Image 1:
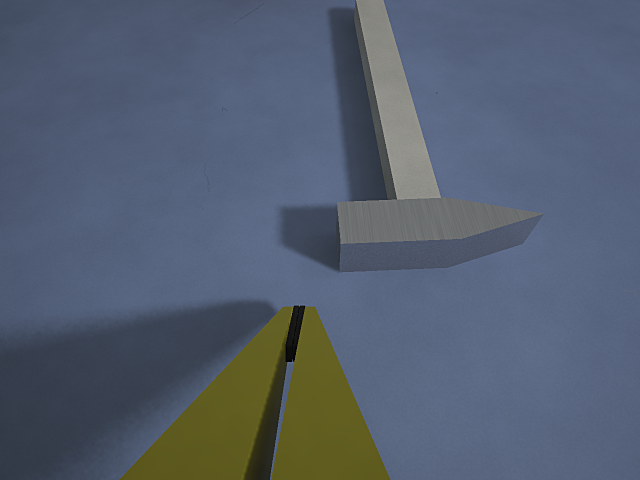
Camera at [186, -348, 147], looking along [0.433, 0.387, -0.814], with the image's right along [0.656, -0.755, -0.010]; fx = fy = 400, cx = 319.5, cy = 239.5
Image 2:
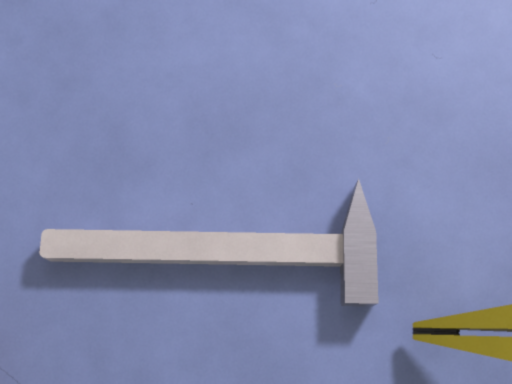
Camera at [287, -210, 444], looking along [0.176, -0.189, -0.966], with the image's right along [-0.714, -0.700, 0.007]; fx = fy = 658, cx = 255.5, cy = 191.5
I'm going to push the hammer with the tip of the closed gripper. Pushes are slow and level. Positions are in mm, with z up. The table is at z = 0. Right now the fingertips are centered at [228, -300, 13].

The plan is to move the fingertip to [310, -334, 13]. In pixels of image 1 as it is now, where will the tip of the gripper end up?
[491, 225]

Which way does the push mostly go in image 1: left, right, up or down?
right

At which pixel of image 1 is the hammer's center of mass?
[411, 207]

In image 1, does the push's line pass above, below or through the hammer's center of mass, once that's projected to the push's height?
Below it

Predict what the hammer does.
It slides, and turns counterclockwise by about 10° (seen from above).

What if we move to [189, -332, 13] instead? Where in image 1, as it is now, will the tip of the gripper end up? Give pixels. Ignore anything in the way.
[291, 473]
